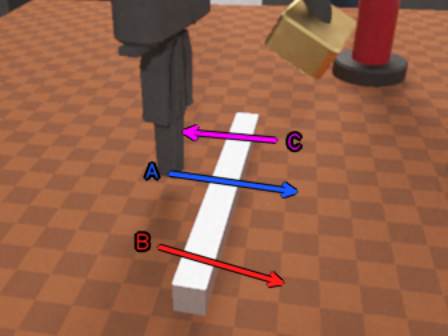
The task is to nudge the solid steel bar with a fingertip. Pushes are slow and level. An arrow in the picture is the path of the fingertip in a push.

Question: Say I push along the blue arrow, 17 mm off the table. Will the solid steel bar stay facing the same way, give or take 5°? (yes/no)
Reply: no
